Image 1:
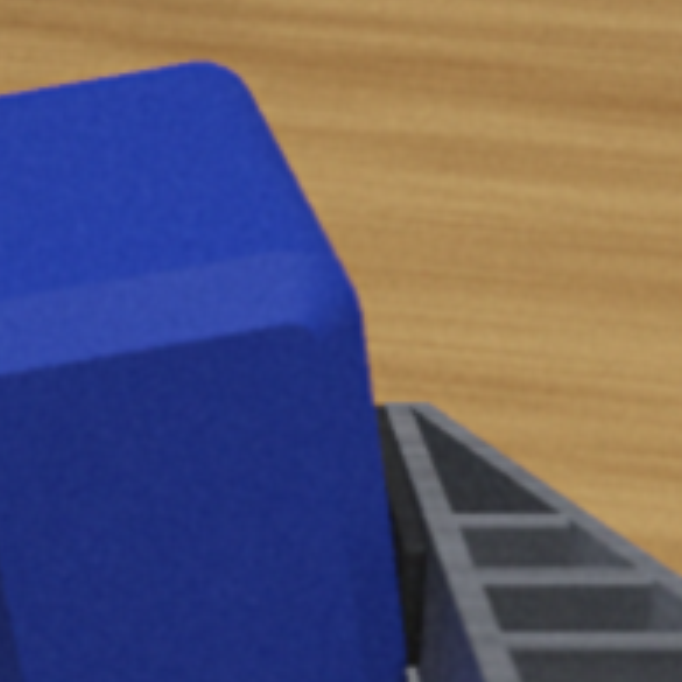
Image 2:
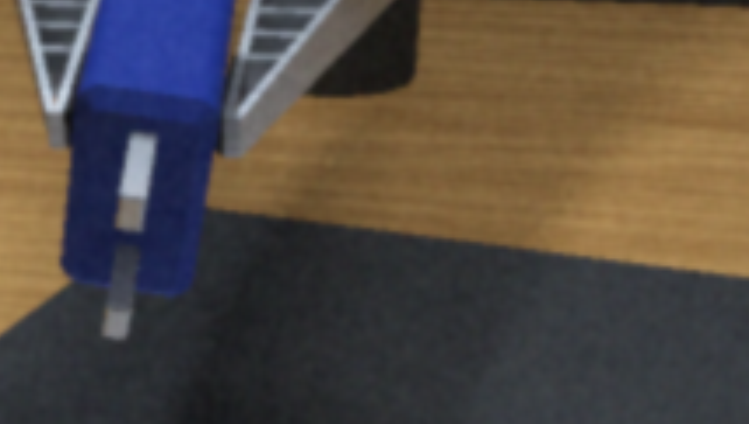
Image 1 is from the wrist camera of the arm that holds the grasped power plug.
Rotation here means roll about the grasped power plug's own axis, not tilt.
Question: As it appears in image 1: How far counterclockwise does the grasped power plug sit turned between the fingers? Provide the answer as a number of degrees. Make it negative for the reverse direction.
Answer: 9
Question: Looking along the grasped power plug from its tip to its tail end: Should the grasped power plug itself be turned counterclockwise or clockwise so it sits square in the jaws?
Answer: counterclockwise
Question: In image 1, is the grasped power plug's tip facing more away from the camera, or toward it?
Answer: away
